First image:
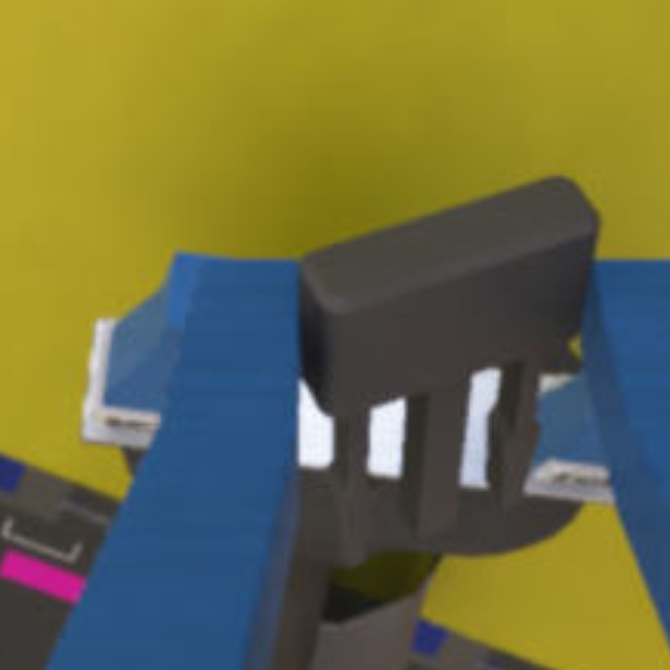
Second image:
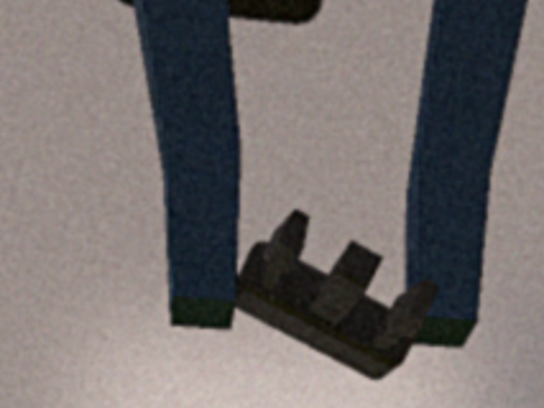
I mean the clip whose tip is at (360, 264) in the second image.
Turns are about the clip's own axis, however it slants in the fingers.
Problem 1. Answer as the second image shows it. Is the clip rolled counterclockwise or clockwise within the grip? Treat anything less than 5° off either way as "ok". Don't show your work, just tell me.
clockwise
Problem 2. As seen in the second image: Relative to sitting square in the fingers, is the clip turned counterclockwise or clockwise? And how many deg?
23° clockwise
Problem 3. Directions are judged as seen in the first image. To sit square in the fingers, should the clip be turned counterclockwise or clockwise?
clockwise
